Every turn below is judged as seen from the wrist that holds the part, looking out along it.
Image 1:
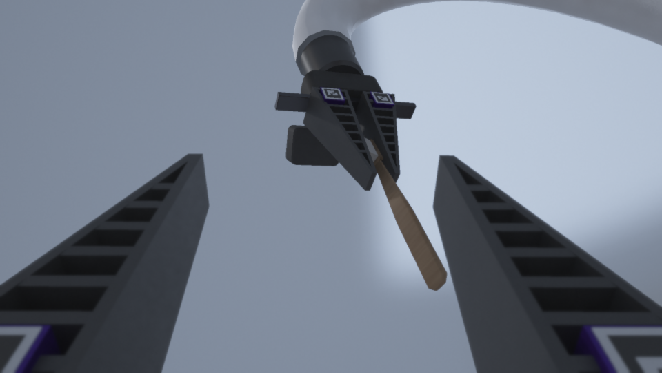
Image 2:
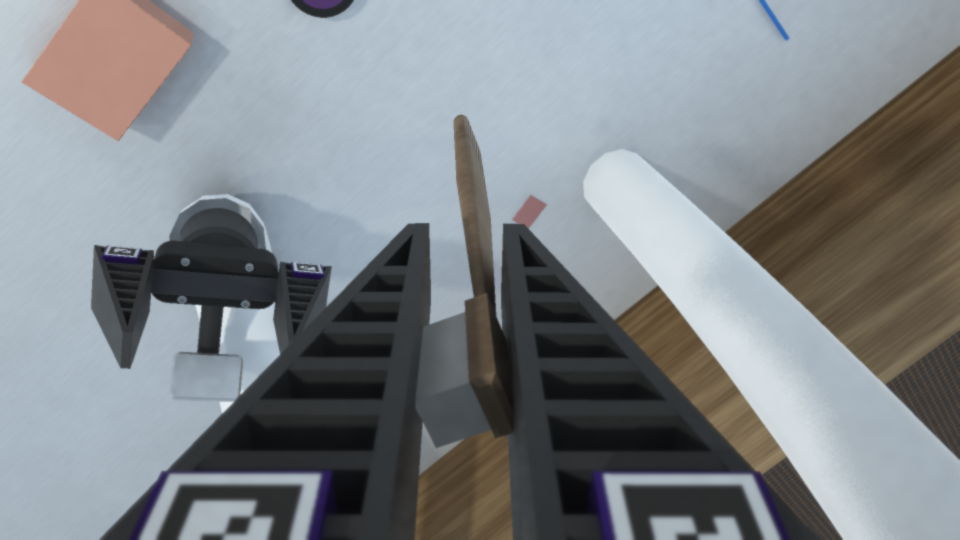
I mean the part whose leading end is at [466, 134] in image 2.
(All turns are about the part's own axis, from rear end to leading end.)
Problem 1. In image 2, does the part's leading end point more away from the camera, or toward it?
Away
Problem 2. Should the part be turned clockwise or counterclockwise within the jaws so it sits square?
Clockwise
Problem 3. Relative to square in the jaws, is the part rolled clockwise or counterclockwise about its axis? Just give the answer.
Counterclockwise
